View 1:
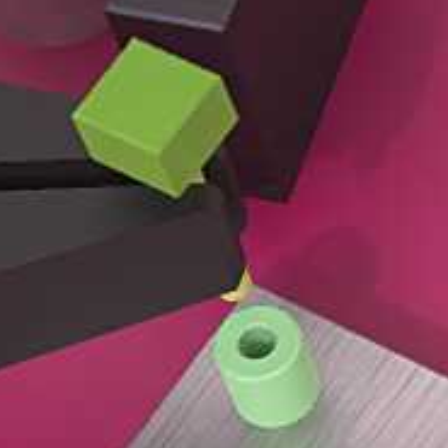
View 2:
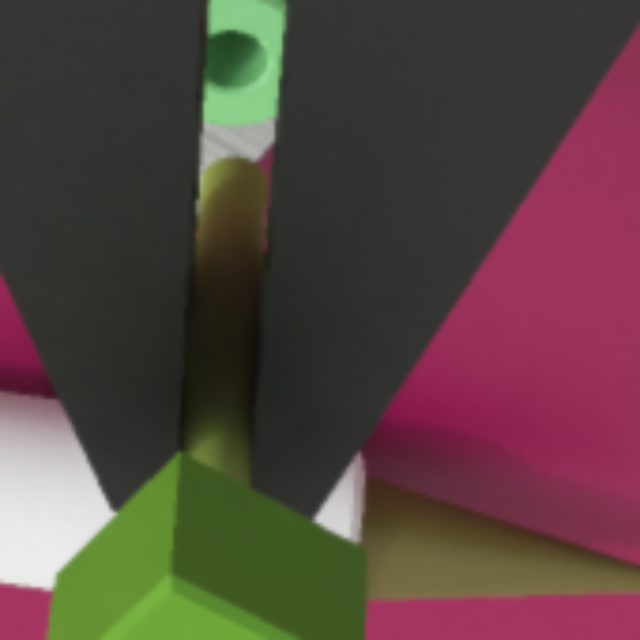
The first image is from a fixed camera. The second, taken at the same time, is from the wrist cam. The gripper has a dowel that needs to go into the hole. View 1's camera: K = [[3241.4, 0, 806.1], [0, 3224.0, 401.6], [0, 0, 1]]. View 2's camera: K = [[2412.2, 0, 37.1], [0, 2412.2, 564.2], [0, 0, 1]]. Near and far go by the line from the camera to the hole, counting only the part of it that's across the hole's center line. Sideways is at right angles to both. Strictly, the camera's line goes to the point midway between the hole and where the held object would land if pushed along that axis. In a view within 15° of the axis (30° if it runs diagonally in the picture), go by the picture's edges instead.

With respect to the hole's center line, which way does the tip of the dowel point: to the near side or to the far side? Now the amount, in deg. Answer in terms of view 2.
2° to the far side
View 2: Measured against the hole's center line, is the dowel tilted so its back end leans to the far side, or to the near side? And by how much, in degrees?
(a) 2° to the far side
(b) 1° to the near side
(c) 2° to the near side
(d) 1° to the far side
c
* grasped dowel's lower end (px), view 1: [235, 286]
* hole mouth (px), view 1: [256, 341]
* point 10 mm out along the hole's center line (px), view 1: [238, 299]
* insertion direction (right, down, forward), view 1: [0.06, 0.49, 0.87]
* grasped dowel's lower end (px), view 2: [234, 182]
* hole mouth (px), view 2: [231, 62]
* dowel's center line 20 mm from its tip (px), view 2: [218, 411]
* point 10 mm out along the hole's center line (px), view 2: [224, 164]
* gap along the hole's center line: 11.8 mm
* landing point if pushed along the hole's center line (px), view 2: [242, 62]
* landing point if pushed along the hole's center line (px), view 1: [255, 336]
